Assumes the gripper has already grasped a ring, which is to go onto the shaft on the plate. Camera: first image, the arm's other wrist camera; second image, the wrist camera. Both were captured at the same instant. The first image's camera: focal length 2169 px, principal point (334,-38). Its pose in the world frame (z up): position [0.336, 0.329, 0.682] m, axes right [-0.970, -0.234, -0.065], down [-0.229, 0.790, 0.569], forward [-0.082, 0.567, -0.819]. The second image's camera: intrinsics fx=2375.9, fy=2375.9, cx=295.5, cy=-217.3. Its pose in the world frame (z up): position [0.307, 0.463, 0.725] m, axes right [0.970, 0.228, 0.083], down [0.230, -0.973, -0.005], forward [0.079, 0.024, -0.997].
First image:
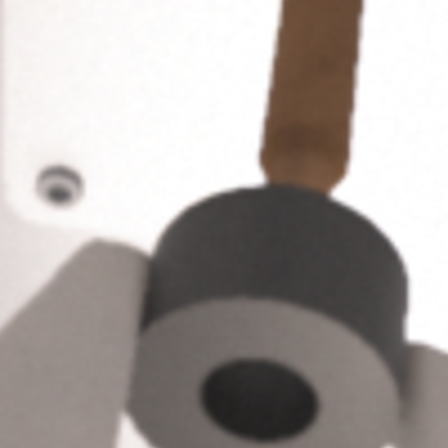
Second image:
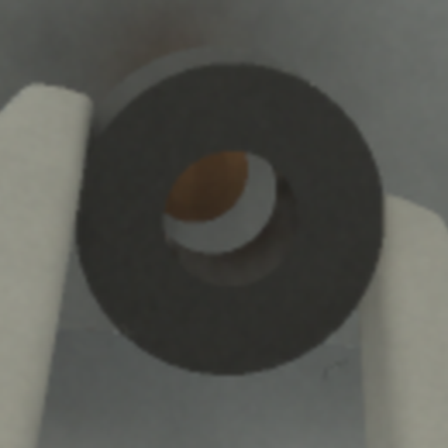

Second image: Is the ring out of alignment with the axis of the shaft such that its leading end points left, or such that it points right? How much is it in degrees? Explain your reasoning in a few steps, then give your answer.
Leading end at (214,190)
10 mm back along its center line: (228,213)
If it were straight, that would be at (221,216)
The difference has a component of 6.5 px right
At about 15.73 px/mm, that's 6.5 / 15.73 = 0.4 mm
Its tail end leans asin(0.4 / 10) = 2° that way, so its leading end points left
Final answer: 2 degrees left
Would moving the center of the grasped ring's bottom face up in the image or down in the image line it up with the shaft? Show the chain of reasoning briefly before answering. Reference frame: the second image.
Leading end at (214,190), shaft at (196,173)
Gap along the axis ≈ 11.3 mm
Pushed straight on, it lands at (206,164)
Its miss has a component of 8.8 px up in the image
Scale that way ≈ 13.81 px/mm
Offset = 8.8 / 13.81 = 0.6 mm
Final answer: down
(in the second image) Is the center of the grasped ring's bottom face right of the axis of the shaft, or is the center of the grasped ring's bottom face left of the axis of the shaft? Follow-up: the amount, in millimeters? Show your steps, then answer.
Leading end at (214,190), shaft at (196,173)
Gap along the axis ≈ 11.3 mm
Pushed straight on, it lands at (206,164)
Its miss has a component of 9.8 px right
Scale that way ≈ 13.8 px/mm
Offset = 9.8 / 13.8 = 0.7 mm
Final answer: 0.7 mm right
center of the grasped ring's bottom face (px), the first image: (281,279)
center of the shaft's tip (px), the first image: (302,173)
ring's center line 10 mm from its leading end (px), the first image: (263,379)
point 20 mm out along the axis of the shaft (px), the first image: (280,358)
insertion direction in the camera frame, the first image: [0.06, -0.57, 0.82]
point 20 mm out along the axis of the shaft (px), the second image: (209,223)
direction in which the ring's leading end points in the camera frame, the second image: [-0.12, 0.02, 0.99]
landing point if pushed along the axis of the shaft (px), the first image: (293,179)
